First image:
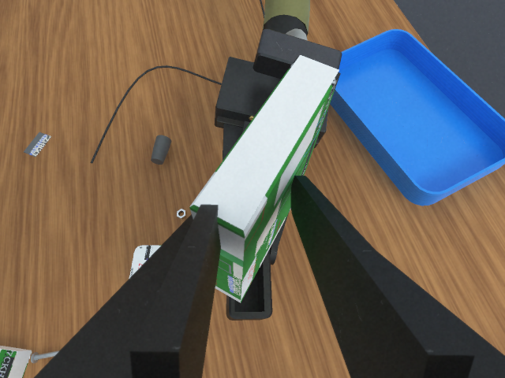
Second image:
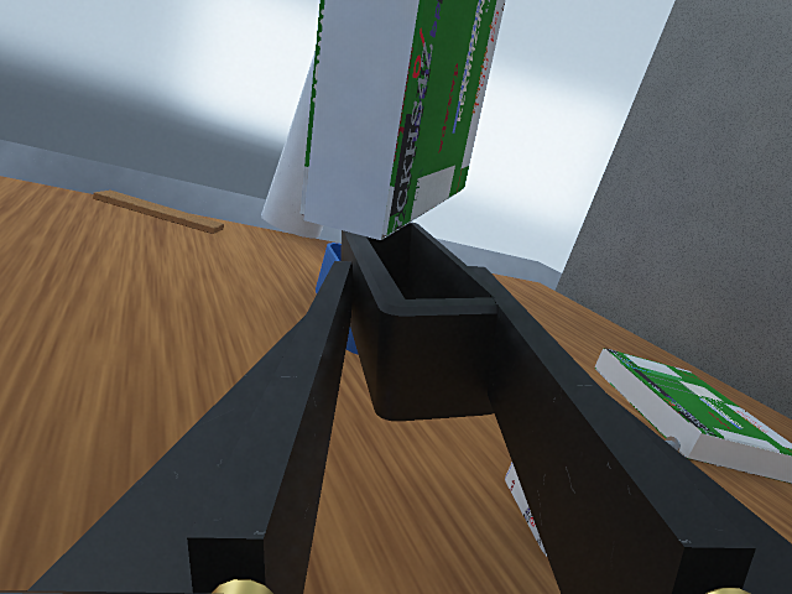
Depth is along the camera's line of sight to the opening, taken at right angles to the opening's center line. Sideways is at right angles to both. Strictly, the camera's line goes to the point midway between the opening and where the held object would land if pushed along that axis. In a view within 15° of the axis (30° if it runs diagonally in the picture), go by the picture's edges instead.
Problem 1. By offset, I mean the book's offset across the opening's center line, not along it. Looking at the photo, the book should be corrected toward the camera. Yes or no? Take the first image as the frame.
Yes

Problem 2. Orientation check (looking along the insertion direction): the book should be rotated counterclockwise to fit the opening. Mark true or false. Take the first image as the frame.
True

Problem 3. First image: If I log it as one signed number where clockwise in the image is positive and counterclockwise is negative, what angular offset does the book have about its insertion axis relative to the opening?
30°

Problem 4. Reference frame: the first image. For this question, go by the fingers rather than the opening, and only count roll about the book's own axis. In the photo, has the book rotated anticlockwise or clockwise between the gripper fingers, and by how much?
It has rotated 28° clockwise between the fingers.

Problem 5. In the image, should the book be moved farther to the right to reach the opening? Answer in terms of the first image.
No

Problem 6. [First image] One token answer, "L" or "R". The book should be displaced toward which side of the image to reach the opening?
L

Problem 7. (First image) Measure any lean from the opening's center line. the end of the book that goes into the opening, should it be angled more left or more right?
left

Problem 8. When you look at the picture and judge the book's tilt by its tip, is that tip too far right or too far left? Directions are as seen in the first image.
The tip is too far right.
